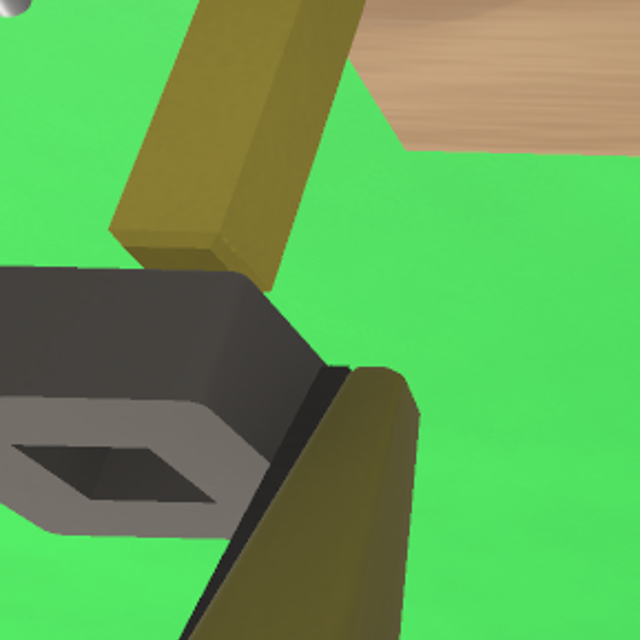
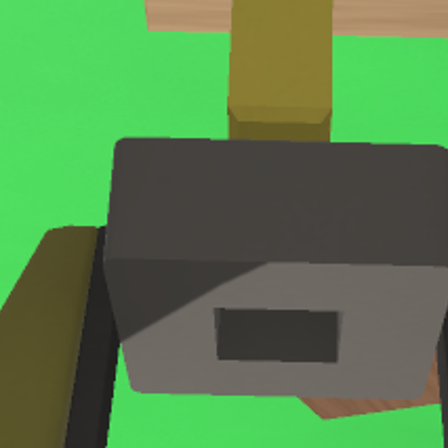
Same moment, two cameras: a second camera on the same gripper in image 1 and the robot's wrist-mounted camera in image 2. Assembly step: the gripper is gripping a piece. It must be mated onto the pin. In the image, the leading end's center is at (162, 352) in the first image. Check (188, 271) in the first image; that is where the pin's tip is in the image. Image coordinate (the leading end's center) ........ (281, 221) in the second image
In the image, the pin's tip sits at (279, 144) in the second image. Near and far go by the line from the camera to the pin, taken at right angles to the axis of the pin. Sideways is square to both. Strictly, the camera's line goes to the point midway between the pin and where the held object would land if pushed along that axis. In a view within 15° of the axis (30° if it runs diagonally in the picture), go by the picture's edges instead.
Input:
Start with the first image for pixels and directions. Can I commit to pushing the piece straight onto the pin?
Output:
Yes. It's lined up and straight, so guide it straight on.
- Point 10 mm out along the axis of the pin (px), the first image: (145, 390)
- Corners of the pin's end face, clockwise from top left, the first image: (122, 246), (209, 248), (251, 294), (168, 292)
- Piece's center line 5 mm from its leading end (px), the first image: (140, 414)
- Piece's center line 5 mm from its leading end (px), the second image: (279, 279)
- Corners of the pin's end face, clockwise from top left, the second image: (238, 121), (320, 123), (317, 166), (239, 164)
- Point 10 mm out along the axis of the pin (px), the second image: (276, 256)
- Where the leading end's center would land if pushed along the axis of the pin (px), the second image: (282, 144)
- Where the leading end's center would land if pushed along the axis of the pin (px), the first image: (192, 270)
